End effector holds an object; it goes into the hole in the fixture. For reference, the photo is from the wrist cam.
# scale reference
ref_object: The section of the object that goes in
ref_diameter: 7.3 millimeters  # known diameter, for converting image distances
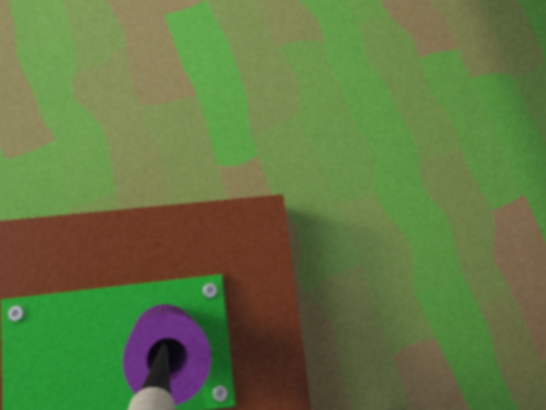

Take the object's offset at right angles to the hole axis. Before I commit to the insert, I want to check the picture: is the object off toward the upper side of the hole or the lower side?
It's off toward the upper side in the picture.
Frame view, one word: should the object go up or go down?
down
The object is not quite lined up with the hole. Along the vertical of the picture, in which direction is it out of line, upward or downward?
Upward
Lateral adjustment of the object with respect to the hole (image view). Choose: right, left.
Right
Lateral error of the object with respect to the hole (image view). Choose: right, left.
Left
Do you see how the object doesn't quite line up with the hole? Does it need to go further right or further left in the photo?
It needs to go further right.
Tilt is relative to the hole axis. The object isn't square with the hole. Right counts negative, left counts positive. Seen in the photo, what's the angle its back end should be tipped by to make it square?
-3°
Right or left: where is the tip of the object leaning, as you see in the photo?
right
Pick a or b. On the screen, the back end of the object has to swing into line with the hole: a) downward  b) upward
b
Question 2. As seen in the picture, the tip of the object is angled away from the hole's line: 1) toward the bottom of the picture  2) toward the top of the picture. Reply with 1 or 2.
2
